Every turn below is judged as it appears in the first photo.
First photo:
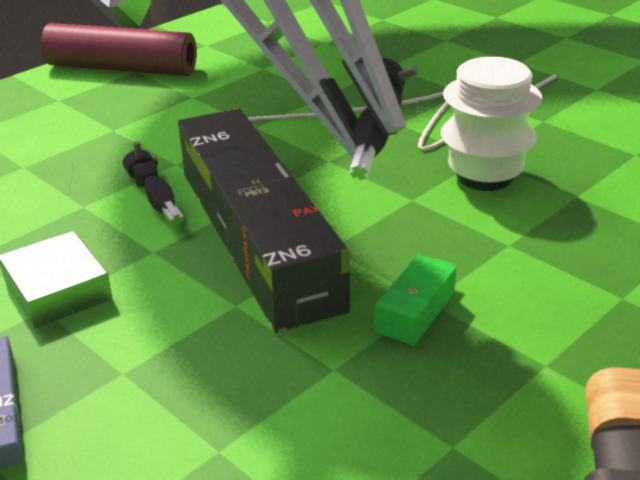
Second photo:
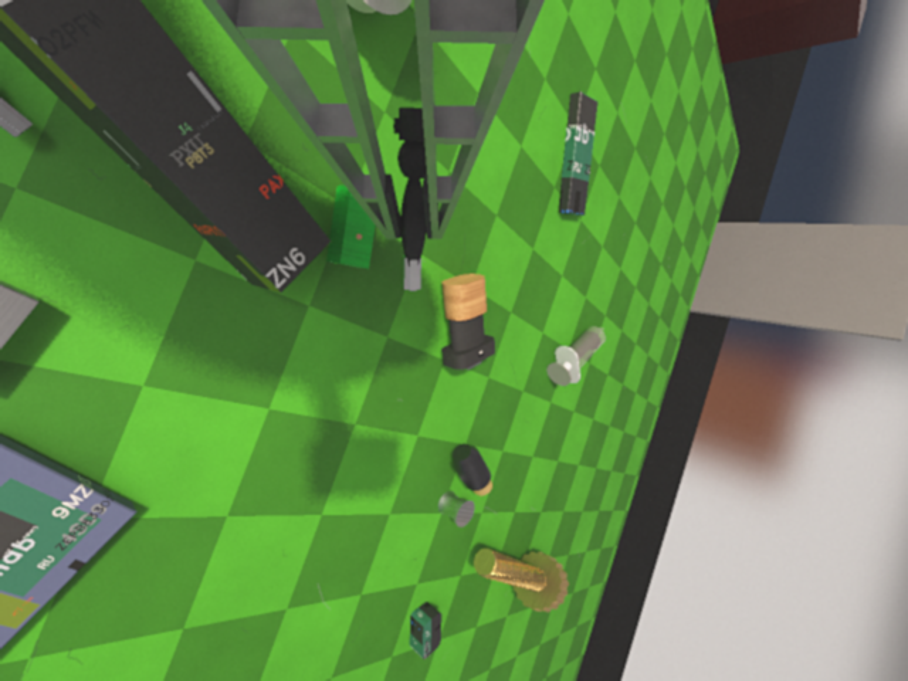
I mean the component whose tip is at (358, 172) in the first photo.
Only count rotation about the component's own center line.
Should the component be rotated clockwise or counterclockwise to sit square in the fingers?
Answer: counterclockwise
